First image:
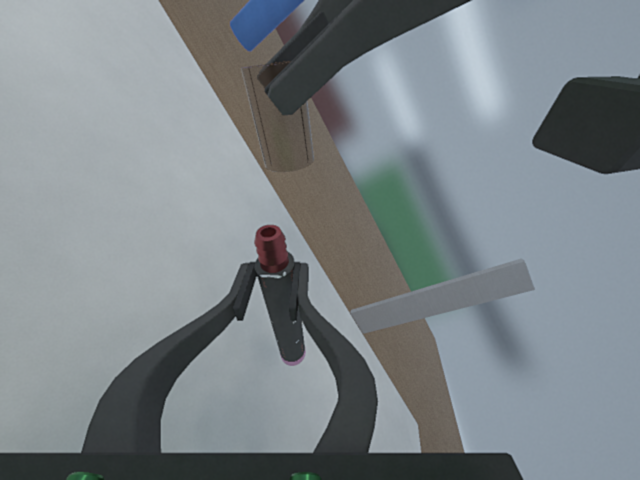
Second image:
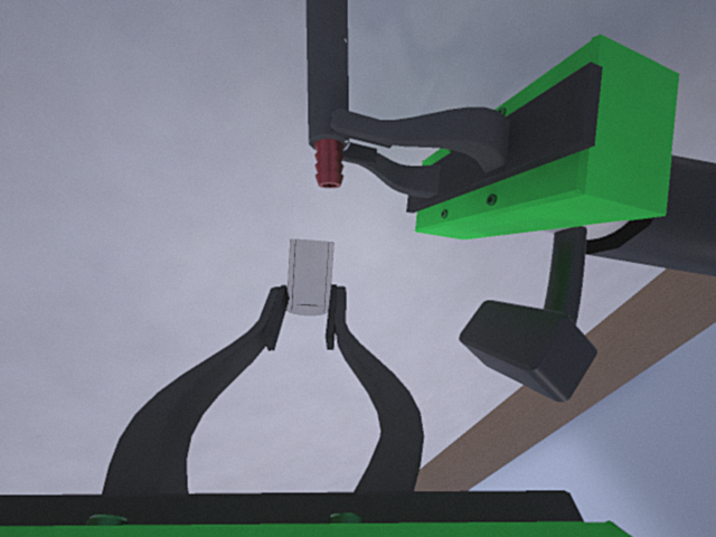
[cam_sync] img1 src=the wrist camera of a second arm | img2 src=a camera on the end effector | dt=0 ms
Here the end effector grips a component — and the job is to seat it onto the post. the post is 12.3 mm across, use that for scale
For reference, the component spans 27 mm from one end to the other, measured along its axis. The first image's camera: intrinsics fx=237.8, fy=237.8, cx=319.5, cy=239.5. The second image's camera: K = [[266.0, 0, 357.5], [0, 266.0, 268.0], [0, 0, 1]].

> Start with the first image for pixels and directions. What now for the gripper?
Swing the component's back end 4° right and 5° closer to the camera, pivoting on its leading end. Move the component 11.1 mm left and 6.5 mm closer to the camera. Then slide it straight on.
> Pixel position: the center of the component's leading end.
[289, 162]
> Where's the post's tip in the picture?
[268, 232]
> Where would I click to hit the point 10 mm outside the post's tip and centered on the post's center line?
[263, 210]
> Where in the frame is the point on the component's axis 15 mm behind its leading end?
[280, 113]
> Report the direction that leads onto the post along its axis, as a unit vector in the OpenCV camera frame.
[0.01, 0.74, 0.68]
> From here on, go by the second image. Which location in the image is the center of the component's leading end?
[312, 240]
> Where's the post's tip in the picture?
[329, 185]
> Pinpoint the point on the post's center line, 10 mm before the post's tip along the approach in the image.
[330, 209]
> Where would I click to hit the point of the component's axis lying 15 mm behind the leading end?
[310, 279]
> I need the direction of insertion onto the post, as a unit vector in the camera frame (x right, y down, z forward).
[-0.01, -1.00, -0.04]
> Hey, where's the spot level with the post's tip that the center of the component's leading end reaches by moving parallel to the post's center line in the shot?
[311, 177]
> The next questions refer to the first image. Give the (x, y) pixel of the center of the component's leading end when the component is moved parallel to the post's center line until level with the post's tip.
[295, 218]
